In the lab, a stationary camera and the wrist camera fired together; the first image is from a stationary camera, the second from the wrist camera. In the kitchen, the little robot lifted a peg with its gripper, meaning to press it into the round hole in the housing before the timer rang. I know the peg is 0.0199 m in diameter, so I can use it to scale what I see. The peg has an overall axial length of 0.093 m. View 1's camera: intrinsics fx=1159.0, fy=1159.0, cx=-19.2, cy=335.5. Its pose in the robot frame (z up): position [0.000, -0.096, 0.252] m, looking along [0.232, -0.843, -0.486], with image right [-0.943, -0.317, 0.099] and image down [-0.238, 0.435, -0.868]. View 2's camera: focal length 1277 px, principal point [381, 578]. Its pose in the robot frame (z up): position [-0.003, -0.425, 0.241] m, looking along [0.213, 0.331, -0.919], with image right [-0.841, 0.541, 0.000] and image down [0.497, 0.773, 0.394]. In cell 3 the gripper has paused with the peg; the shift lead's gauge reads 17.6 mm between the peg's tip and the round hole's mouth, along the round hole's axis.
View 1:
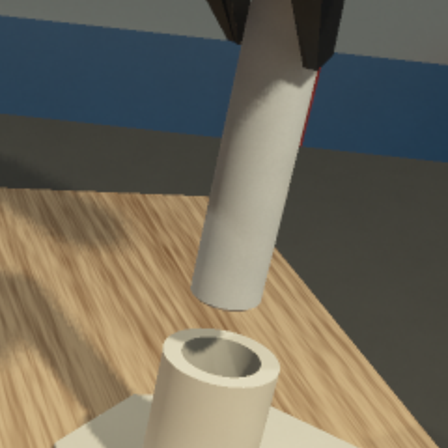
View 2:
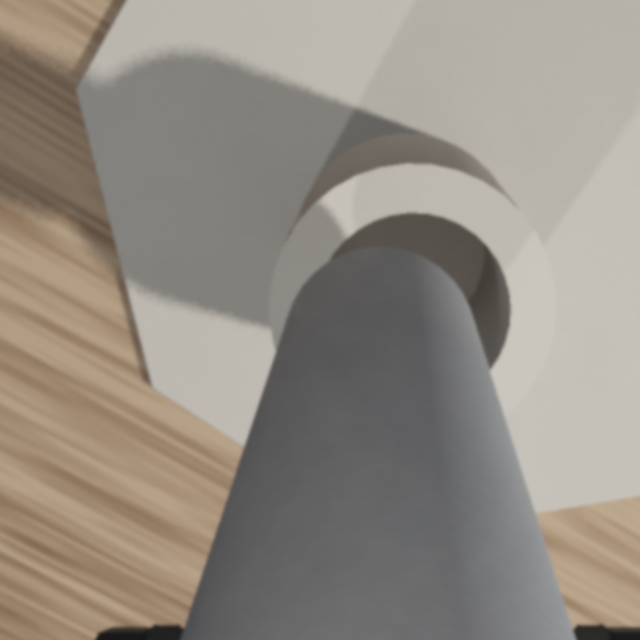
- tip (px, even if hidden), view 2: [380, 342]
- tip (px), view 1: [224, 296]
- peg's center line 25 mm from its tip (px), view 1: [243, 215]
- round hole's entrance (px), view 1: [221, 356]
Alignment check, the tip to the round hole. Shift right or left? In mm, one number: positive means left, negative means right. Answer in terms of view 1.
-3
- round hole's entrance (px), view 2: [412, 313]
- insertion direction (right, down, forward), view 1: [-0.10, 0.87, 0.49]
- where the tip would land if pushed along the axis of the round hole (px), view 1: [212, 350]
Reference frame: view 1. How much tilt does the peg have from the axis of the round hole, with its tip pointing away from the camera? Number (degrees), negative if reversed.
0
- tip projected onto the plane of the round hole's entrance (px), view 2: [380, 309]
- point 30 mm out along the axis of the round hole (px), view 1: [242, 263]
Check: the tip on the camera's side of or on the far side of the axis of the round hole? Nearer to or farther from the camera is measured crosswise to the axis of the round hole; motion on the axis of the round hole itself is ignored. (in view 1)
far side
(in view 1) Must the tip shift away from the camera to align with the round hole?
no
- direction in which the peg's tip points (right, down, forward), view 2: [0.00, -0.39, 0.92]
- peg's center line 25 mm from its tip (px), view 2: [379, 407]
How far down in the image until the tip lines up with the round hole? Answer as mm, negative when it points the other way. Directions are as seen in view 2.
1
